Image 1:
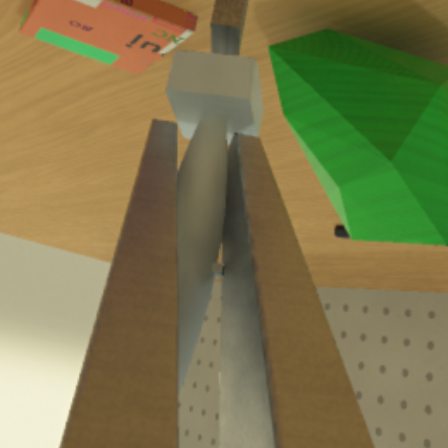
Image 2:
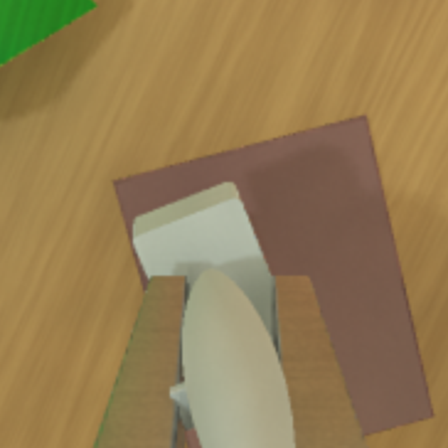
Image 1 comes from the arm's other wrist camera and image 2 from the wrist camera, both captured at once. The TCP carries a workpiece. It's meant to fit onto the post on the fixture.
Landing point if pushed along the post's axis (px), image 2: (208, 258)
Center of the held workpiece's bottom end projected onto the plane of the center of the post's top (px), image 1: (226, 58)
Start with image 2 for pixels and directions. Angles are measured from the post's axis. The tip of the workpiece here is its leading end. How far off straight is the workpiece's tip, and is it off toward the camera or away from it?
4°, toward the camera
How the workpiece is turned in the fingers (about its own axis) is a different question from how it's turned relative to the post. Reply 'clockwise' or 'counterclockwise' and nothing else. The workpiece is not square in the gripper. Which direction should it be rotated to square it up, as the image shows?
clockwise
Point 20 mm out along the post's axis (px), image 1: (208, 128)
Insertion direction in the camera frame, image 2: [-0.07, -0.18, 0.98]
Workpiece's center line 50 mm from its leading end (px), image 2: (244, 427)
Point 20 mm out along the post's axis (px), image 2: (232, 352)
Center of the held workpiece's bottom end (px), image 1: (221, 81)
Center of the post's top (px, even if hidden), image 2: (223, 307)
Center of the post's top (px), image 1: (225, 40)
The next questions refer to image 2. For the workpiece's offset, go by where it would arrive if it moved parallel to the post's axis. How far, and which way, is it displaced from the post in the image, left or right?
0.9 mm left
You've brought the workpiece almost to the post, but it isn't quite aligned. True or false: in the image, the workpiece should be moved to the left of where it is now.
False
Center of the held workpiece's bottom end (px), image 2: (210, 268)
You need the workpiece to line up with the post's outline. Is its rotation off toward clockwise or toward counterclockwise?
It's off toward counterclockwise.
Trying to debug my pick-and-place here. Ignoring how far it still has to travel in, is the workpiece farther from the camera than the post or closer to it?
Closer
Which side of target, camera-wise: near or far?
Near.
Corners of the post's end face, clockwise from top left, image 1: (210, 22), (240, 27), (238, 56), (211, 52)
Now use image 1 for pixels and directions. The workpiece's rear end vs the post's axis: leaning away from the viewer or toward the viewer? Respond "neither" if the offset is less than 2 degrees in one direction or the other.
Toward
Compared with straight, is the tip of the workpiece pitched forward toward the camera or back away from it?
The tip is pitched back away from the camera.
